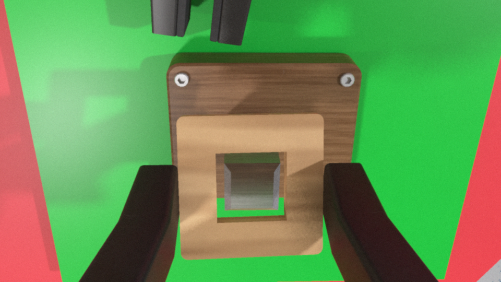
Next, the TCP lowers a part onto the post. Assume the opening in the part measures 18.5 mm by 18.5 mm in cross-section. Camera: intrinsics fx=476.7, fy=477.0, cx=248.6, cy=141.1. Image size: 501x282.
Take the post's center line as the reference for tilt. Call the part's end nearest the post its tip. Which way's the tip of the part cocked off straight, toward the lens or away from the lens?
Away
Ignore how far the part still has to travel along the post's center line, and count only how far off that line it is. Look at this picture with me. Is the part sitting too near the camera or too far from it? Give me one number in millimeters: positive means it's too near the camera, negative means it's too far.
+9 mm
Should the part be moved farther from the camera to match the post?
Yes
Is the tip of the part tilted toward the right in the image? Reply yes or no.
no
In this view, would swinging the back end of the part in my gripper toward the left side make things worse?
No
